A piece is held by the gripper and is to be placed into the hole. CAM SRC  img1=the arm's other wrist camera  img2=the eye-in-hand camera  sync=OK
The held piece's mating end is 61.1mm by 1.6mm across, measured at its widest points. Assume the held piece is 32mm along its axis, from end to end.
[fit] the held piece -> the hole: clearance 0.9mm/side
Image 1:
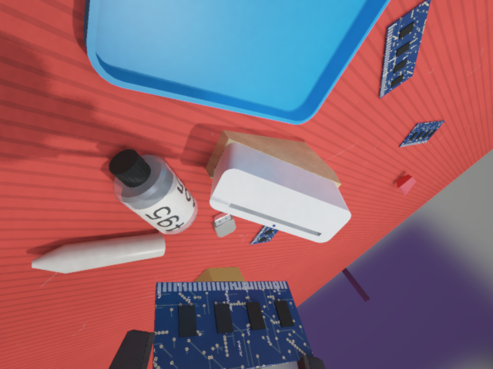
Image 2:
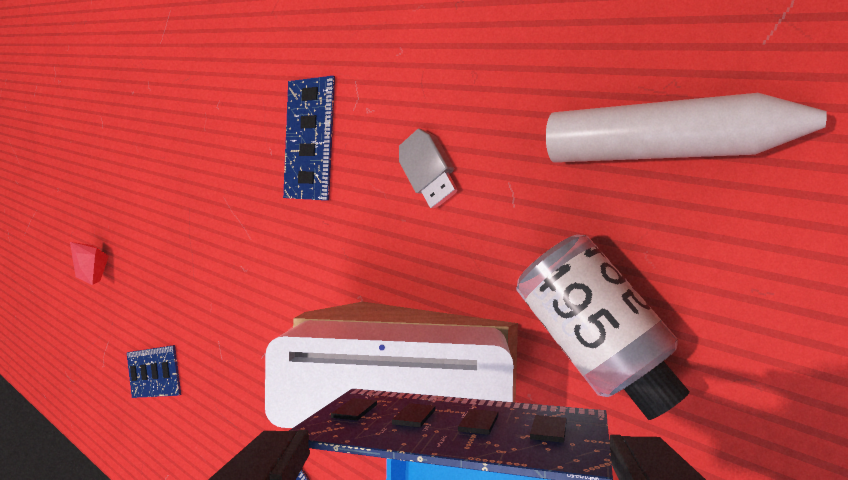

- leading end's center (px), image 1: (228, 282)
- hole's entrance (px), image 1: (277, 220)
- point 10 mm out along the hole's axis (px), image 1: (279, 233)
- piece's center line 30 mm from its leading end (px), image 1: (242, 361)
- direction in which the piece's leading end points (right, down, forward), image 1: [-0.22, -0.66, 0.72]
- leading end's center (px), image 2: (469, 401)
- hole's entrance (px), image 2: (381, 360)
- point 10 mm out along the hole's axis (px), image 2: (376, 369)
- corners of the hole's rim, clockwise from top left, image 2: (289, 351), (477, 360), (477, 370), (288, 361)
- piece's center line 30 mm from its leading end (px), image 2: (432, 454)
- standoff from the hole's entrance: 45.5 mm
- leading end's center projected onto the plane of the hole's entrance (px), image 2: (469, 352)
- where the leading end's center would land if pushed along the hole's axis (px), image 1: (231, 211)

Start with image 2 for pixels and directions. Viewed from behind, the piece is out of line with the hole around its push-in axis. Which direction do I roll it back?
Clockwise

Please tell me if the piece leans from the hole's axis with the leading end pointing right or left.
right

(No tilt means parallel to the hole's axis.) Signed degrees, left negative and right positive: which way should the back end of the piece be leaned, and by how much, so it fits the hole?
+13°

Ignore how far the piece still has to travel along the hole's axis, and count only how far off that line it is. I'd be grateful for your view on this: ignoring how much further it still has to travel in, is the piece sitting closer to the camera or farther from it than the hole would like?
closer

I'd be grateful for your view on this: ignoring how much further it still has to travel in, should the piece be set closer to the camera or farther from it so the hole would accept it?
farther

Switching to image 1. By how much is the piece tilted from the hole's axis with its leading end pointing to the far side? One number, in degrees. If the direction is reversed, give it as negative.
-7

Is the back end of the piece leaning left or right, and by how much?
Right, 11°

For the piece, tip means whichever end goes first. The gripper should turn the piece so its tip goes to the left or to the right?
So the tip goes to the right.
